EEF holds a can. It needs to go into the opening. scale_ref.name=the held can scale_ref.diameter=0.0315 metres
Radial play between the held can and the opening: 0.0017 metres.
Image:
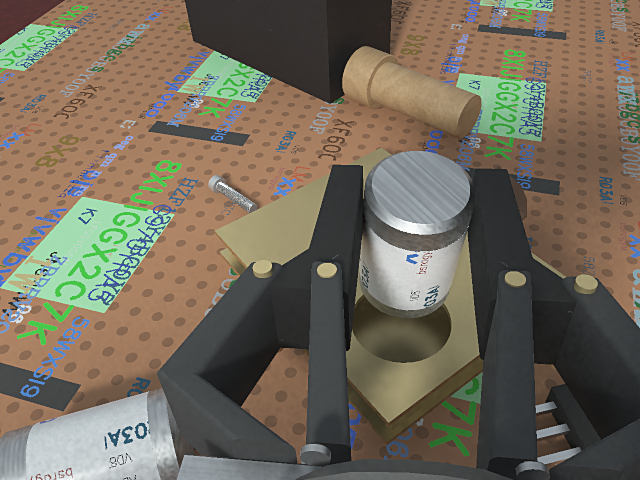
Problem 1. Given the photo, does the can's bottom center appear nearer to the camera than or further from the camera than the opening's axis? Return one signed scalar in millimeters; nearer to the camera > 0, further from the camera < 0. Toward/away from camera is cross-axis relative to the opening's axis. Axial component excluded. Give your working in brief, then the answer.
Bottom at (404, 281), opening at (400, 320)
Gap along the axis ≈ 10.2 mm
Pushed straight in, it lands at (402, 300)
Its miss has a component of 20.2 px further from the camera
Scale that way ≈ 2.22 px/mm
Offset = 20.2 / 2.22 = 9.1 mm
So: -9.1
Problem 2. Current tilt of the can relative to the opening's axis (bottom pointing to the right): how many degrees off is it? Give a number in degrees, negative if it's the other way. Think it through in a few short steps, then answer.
Bottom at (404, 281)
30 mm back along its center line: (413, 228)
If it were straight, that would be at (409, 217)
The difference has a component of 4.9 px to the right
At about 3.26 px/mm, that's 4.9 / 3.26 = 1.5 mm
Its top leans asin(1.5 / 30) = 3° that way, so its bottom points to the left
So: -3
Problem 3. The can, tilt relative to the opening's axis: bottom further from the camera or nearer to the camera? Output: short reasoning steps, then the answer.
If it were straight, the can would be seen about 41° from end-on
It's seen about 33° from end-on
Its top leans 41 - 33 = 8° nearer to the camera, so its bottom points further from the camera
So: further
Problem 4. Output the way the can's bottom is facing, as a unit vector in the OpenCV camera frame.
[0.01, 0.60, 0.80]
